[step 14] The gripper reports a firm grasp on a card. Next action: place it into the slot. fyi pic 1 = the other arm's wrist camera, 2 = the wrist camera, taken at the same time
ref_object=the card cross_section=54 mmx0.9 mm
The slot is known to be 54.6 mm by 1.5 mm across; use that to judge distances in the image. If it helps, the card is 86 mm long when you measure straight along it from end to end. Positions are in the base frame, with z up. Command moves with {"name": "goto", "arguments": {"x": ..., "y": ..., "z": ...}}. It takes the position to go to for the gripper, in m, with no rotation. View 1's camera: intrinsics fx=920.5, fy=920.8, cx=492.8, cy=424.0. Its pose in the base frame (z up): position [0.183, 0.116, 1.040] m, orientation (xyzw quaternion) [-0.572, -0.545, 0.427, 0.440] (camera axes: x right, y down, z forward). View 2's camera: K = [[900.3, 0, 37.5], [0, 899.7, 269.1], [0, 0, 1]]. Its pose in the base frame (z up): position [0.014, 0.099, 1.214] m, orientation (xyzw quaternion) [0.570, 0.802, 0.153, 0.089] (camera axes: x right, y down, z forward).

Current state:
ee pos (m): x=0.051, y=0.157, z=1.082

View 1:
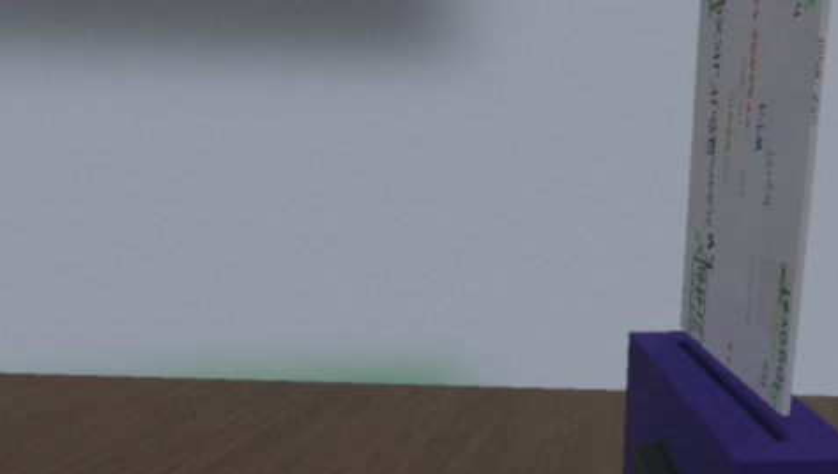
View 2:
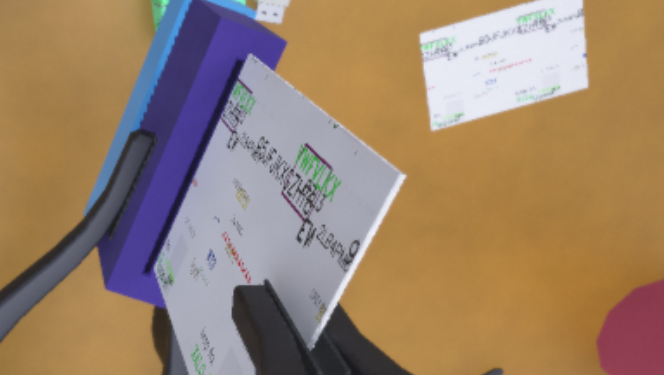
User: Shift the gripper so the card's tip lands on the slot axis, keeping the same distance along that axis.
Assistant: {"name": "goto", "arguments": {"x": 0.054, "y": 0.156, "z": 1.082}}

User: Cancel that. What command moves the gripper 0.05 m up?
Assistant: {"name": "goto", "arguments": {"x": 0.051, "y": 0.157, "z": 1.132}}
